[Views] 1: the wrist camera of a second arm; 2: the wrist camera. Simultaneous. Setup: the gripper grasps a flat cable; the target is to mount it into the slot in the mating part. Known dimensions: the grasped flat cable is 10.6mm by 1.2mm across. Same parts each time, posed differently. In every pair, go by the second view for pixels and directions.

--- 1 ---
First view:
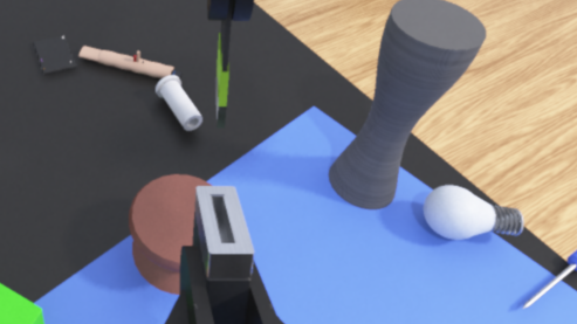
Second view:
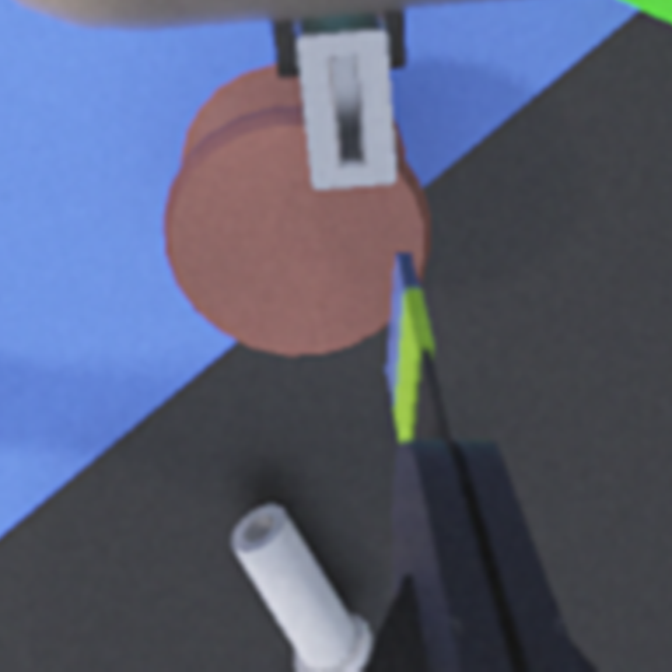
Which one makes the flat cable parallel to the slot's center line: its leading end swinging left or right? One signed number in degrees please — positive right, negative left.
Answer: 3

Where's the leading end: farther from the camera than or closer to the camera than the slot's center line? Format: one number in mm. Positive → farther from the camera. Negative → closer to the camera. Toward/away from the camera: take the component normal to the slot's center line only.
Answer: 1

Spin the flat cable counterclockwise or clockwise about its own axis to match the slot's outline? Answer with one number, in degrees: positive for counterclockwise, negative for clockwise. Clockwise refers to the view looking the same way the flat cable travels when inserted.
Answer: 8

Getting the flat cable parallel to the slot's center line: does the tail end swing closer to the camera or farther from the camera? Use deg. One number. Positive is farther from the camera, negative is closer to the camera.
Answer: 8

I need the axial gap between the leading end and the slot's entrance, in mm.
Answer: 21 mm

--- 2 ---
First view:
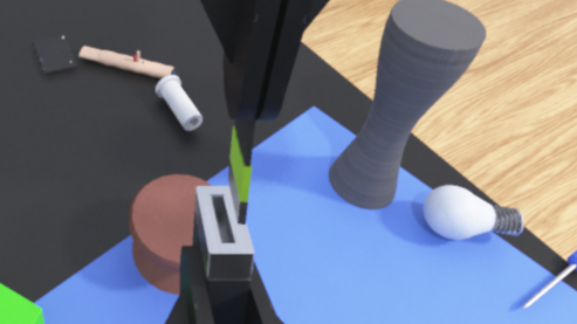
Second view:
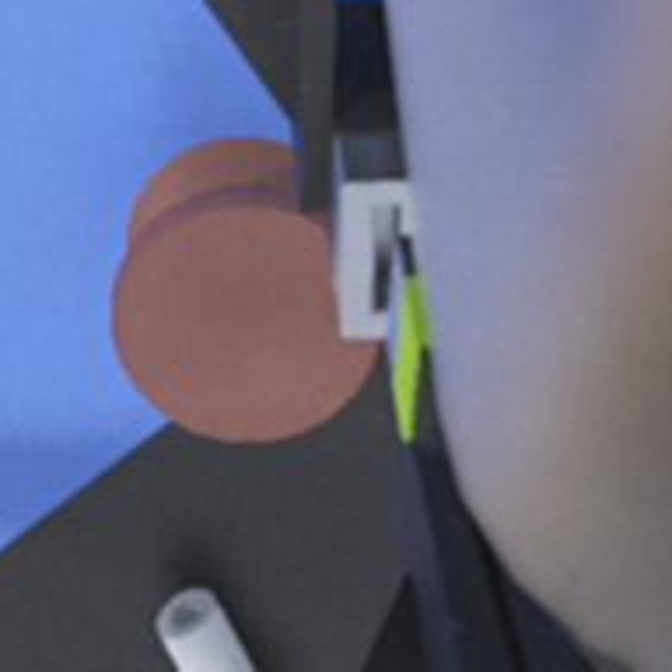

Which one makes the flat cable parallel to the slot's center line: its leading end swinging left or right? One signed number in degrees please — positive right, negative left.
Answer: 0

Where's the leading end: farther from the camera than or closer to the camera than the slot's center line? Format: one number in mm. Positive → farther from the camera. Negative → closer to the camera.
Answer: -6

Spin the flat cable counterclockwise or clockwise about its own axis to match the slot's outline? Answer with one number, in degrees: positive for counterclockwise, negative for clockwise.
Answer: 3

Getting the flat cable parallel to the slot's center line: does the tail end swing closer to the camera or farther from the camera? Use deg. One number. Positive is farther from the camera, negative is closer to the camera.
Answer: 0

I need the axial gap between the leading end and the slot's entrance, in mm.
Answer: 8 mm

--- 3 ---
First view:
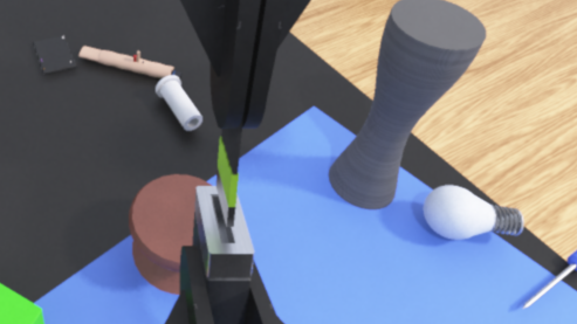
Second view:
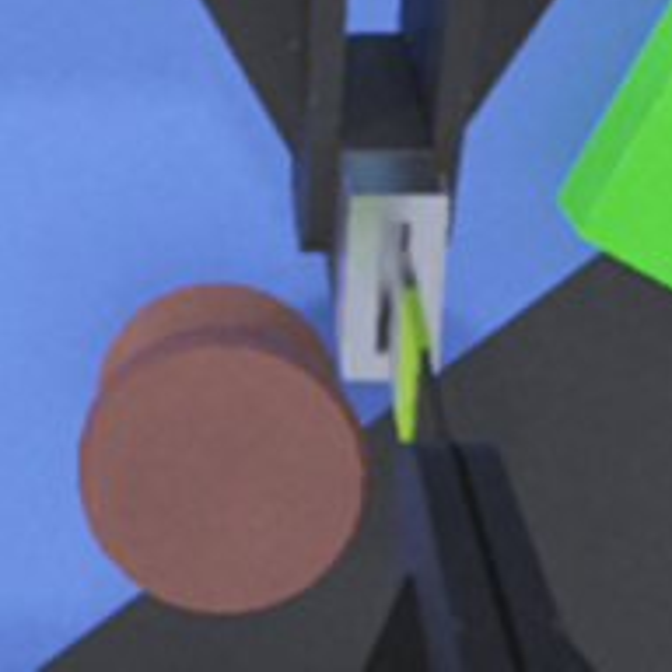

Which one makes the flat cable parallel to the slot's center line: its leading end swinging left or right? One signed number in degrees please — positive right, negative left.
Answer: 0

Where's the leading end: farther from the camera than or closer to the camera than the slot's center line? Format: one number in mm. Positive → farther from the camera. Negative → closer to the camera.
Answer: 0

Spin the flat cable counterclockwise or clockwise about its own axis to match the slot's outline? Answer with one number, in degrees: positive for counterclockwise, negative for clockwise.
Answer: 0

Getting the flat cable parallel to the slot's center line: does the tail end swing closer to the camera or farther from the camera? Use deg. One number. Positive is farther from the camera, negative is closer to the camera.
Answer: 0

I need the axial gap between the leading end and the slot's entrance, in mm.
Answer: 3 mm

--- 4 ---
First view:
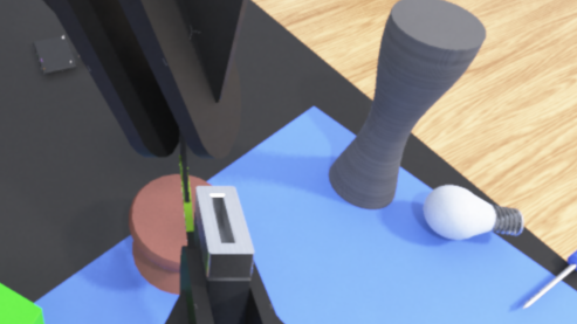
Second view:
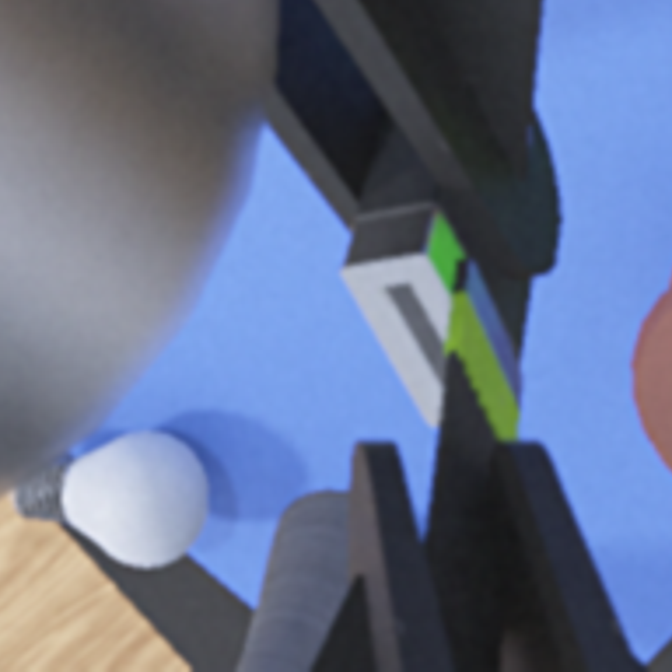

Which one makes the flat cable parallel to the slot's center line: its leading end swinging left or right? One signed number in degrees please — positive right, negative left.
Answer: 3

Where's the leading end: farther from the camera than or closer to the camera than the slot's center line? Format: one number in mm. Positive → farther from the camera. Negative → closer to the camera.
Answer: -5

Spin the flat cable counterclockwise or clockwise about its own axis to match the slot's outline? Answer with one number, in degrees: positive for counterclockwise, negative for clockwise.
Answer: 2

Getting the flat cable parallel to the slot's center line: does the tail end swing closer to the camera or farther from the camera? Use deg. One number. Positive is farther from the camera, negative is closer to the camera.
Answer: 9

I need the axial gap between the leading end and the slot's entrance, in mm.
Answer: 1 mm

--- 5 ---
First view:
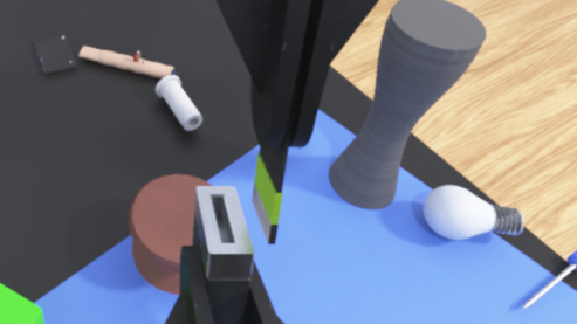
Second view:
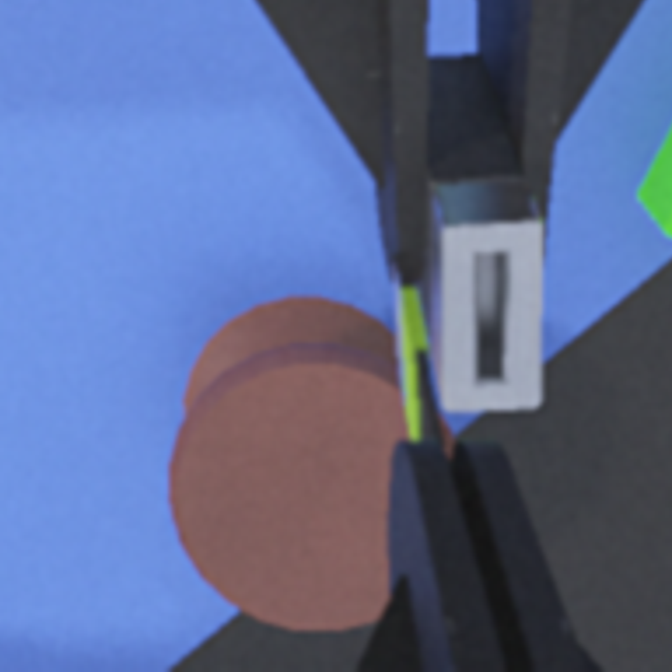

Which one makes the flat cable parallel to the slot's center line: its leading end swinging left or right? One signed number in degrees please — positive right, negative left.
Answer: 0

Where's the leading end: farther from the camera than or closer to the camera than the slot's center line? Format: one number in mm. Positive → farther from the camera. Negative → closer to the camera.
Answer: -2

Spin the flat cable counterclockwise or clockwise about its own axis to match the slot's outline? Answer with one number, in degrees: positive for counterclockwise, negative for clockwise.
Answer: -2

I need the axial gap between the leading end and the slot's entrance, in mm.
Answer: 0 mm
